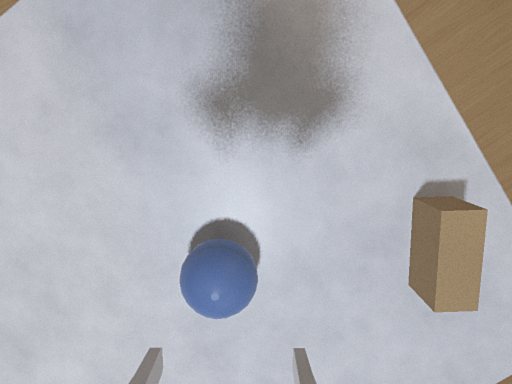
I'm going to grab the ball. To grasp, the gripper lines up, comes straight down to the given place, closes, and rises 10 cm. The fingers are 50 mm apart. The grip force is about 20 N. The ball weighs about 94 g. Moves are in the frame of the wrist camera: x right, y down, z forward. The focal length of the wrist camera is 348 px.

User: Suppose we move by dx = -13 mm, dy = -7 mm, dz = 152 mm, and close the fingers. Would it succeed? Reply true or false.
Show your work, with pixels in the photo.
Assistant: Open fingertips: (196, 260) and (257, 260)
Their height above the table: 45 mm
Way in: a finger hits the ball at (193, 270).
Answer: false
